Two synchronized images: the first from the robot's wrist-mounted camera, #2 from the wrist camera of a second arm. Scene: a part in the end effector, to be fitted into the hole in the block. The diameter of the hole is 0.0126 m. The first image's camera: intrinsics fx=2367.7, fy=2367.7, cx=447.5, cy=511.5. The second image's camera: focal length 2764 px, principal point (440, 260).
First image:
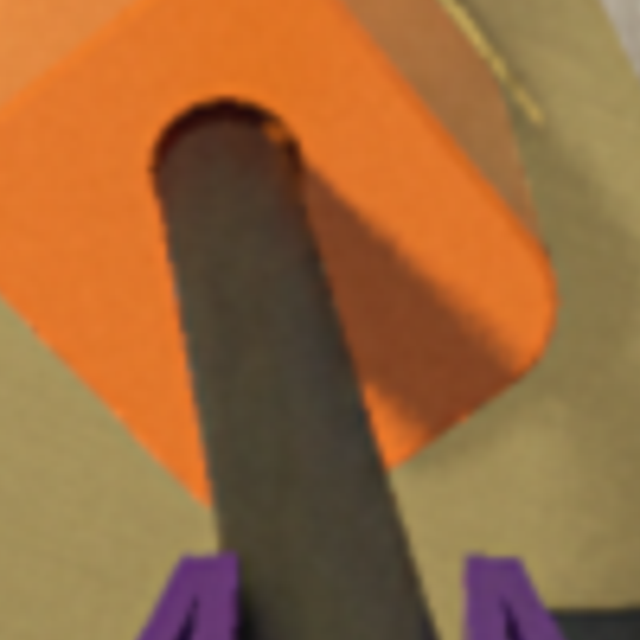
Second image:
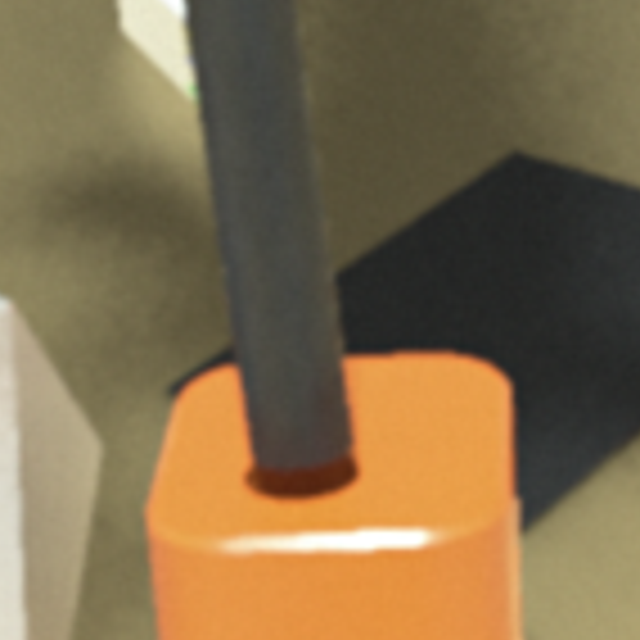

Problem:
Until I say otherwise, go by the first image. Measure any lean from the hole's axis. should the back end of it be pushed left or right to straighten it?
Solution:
left
